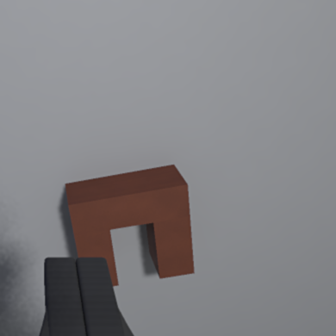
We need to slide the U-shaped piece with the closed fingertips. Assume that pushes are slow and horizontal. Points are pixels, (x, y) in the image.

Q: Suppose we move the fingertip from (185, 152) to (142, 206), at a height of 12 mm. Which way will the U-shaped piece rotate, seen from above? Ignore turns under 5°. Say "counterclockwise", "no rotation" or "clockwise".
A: clockwise
